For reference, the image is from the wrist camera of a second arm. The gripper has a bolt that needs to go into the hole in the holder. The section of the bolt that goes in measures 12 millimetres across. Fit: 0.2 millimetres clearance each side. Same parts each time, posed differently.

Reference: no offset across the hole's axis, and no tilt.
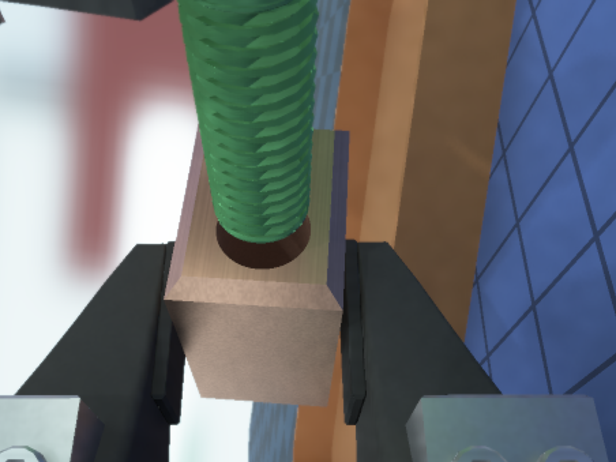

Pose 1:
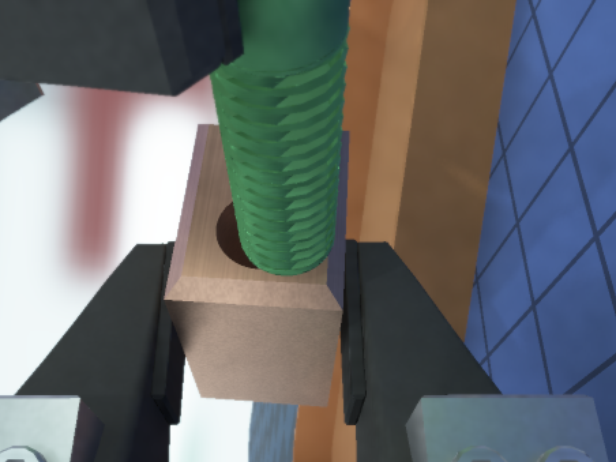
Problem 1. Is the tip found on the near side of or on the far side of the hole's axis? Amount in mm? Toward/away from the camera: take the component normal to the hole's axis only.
near side, 3.1 mm
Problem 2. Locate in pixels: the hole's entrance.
x=263, y=229

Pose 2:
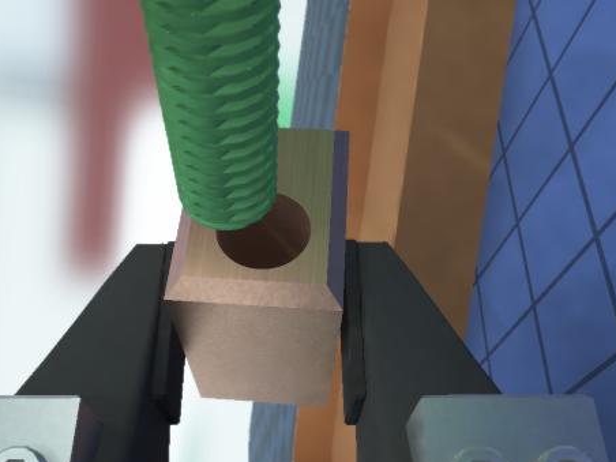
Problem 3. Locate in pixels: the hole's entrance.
x=263, y=229

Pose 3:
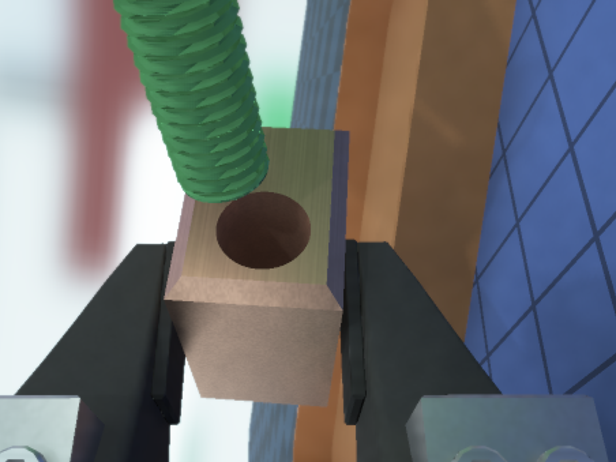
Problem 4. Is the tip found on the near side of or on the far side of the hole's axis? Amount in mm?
far side, 5.4 mm
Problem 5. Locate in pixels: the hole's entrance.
x=263, y=229

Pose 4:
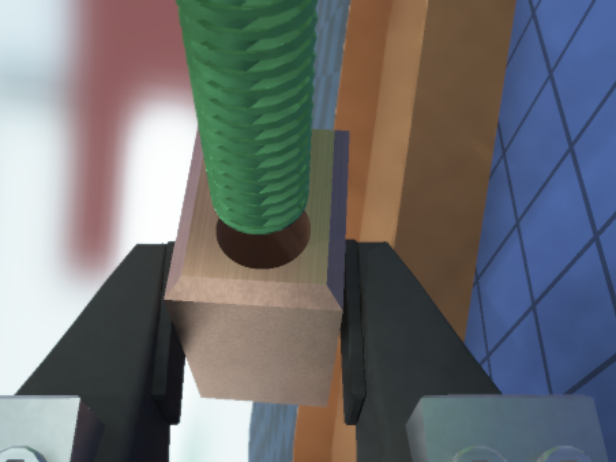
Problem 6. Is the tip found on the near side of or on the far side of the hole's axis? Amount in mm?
far side, 0.1 mm
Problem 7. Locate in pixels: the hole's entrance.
x=263, y=229
